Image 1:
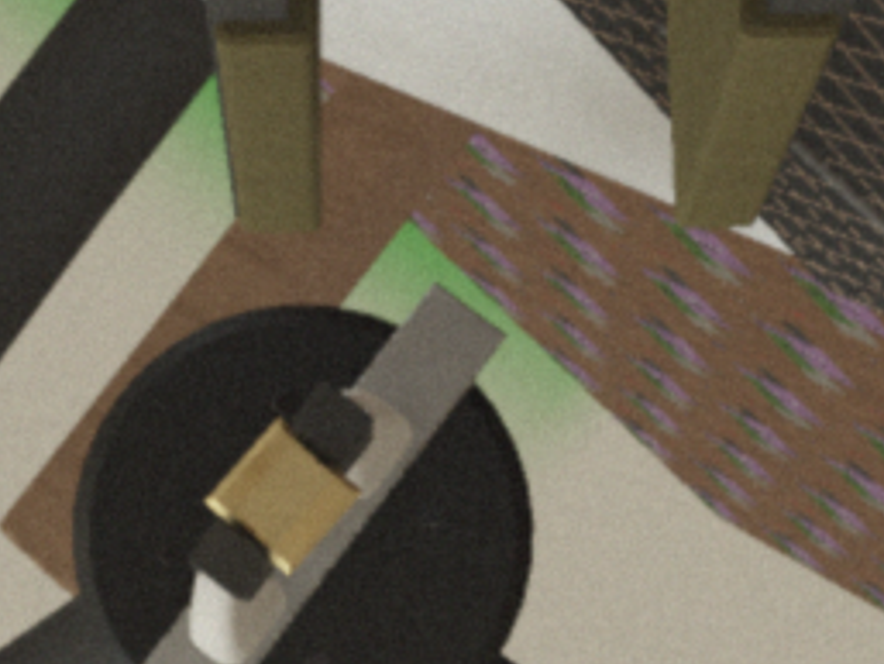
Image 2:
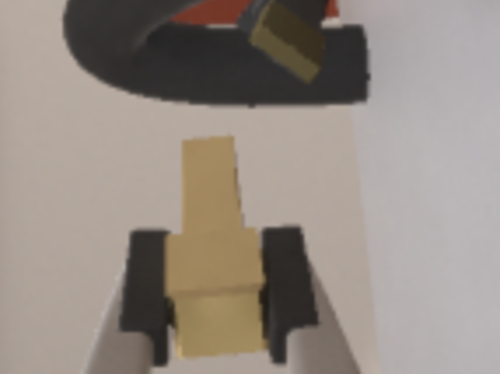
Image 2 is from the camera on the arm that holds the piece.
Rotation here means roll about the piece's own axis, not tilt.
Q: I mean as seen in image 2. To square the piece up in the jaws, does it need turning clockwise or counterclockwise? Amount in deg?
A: Clockwise, 4 deg
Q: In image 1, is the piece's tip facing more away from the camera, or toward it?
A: Toward
